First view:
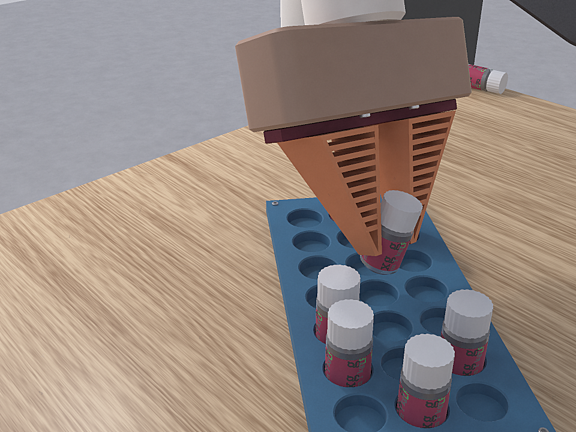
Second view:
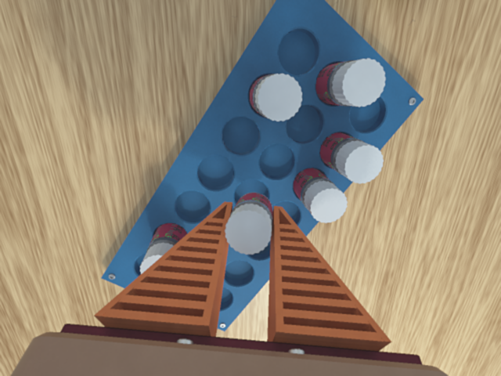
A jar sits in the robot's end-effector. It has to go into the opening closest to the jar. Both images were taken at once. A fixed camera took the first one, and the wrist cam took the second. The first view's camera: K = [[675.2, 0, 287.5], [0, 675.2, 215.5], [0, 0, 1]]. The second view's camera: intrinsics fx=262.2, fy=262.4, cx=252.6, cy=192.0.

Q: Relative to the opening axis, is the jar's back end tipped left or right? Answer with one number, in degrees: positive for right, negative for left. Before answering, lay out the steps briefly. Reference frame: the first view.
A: Leading end at (378, 264)
30 mm back along its center line: (397, 217)
If it were straight, that would be at (381, 214)
The difference has a component of 15.2 px right
At about 2.04 px/mm, that's 15.2 / 2.04 = 7.5 mm
Its back end leans asin(7.5 / 30) = 14° that way, so its leading end points left
Final answer: +14
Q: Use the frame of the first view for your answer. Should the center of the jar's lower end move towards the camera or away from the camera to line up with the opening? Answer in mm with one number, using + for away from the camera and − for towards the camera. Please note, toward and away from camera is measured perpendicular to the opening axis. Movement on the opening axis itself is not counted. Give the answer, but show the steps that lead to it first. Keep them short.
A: The first view: leading end at (378, 264), opening at (377, 292)
The second view: leading end at (254, 209), opening at (251, 196)
Let g be the gap along the axis, d the offset away from the first view's camera, and s the offset to the right in the first view
s ≈ -0.7 mm
In the first view it looks 14.4 mm out along the axis: 0.79 g + 0.61 d = 14.4
In the second view it looks -0.4 mm across the axis (right is positive): -0.9 d - 0.43 s = -0.4
Solving: g = 17.6 mm, d = 0.8 mm
Final answer: -0.8
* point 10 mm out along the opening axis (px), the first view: (378, 277)
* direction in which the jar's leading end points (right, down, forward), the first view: [-0.24, 0.82, 0.52]
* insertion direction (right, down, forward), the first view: [0.01, 0.85, 0.52]
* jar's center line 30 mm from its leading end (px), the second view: (249, 225)
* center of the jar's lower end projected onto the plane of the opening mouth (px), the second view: (251, 197)
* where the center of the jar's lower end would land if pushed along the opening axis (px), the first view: (376, 291)
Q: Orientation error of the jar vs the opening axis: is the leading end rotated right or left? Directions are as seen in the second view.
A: right
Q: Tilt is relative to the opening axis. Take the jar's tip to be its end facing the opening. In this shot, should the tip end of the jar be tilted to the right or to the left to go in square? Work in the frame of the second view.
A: It should be tilted to the left.
